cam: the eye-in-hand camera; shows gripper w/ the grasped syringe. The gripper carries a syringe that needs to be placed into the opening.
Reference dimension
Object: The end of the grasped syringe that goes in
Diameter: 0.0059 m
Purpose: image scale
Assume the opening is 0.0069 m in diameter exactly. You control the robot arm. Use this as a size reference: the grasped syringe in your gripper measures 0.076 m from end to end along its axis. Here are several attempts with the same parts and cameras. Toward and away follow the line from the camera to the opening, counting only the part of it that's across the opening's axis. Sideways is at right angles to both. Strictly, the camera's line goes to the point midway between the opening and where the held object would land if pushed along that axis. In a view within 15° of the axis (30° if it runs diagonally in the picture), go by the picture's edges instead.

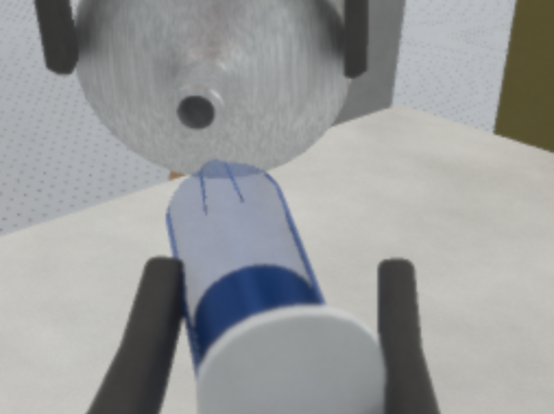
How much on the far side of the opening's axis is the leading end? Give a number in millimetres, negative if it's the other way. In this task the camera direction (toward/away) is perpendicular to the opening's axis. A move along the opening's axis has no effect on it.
-4

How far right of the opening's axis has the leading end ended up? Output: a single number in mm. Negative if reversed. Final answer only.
6
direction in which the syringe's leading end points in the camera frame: [-0.25, -0.45, 0.86]

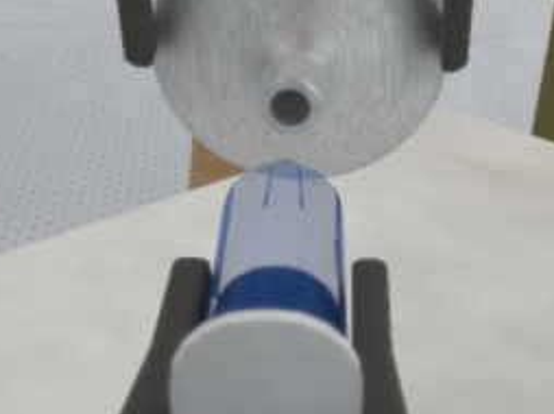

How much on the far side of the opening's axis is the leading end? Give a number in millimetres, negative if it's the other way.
5

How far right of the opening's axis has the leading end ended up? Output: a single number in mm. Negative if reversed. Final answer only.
1
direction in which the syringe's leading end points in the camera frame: [-0.02, -0.45, 0.89]

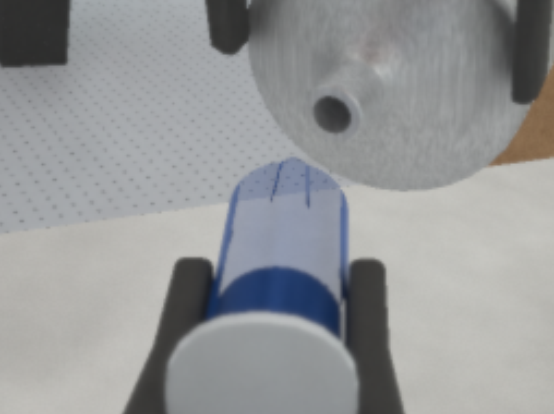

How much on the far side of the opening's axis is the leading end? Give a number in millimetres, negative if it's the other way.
3
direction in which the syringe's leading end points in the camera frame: [0.00, -0.46, 0.89]

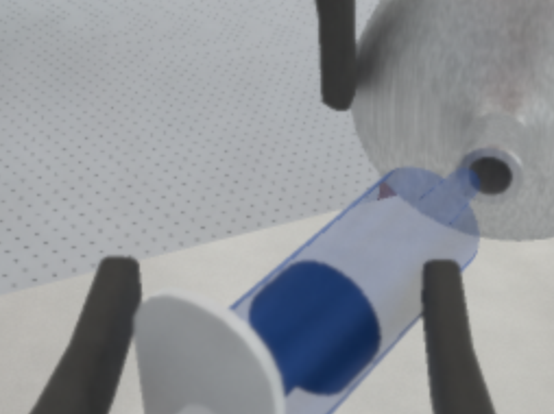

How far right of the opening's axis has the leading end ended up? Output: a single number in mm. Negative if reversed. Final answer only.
-3
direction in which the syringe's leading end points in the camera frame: [0.55, -0.41, 0.73]
